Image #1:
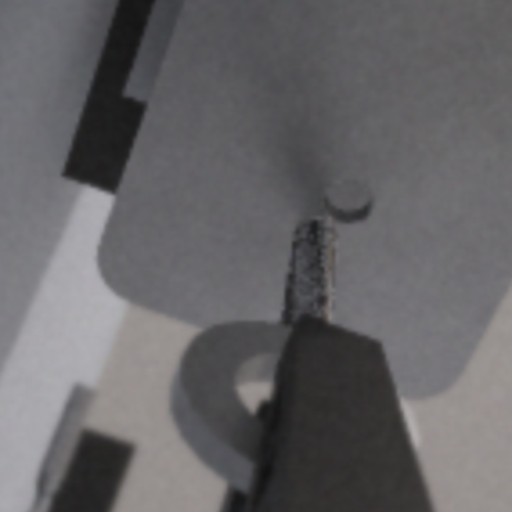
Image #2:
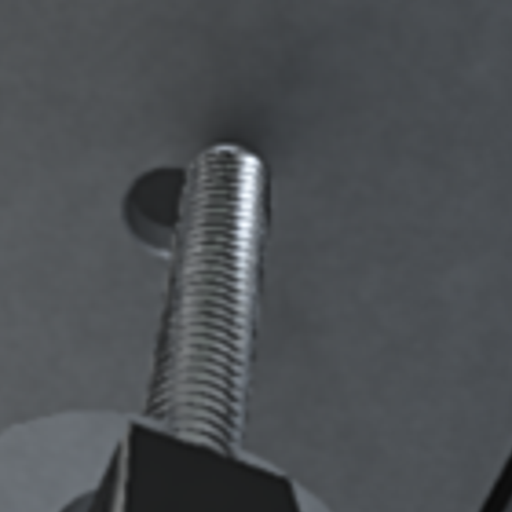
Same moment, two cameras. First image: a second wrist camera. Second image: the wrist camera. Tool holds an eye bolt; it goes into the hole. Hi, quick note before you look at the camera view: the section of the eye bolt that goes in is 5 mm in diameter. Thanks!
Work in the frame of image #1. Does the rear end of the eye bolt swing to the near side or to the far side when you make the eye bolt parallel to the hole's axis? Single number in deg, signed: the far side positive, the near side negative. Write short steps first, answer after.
If it were straight, the eye bolt would be seen about 30° from end-on
It's seen about 26° from end-on
Its rear end leans 30 - 26 = 4° to the near side, so its tip points to the far side
Answer: 4
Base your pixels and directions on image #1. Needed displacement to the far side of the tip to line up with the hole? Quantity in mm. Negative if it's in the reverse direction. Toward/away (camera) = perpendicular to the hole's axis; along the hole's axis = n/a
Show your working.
Image #1: tip at (316, 234), hole at (347, 202)
Image #2: tip at (229, 182), hole at (172, 212)
Let g be the gap along the axis, d the offset away from image #1's camera, and s the offset to the right in image #1
s ≈ -3.0 mm
In image #1 it looks 3.9 mm out along the axis: 0.47 g + 0.88 d + 0.02 s = 3.9
In image #2 it looks -2.1 mm out along the axis: 0.48 g - 0.88 d + 0.02 s = -2.1
Solving: g = 2.0 mm, d = 3.4 mm
Answer: -3.4
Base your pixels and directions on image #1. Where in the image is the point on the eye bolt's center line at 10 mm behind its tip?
(311, 276)
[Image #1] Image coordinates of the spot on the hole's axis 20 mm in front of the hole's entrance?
(336, 301)
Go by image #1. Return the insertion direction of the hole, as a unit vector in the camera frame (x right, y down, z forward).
[0.02, -0.40, 0.92]
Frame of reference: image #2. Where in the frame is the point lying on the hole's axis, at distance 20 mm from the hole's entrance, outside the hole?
(141, 409)
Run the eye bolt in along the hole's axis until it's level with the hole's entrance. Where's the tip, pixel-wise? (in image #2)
(231, 165)
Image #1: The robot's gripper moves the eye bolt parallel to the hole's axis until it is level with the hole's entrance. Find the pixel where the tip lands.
(317, 225)
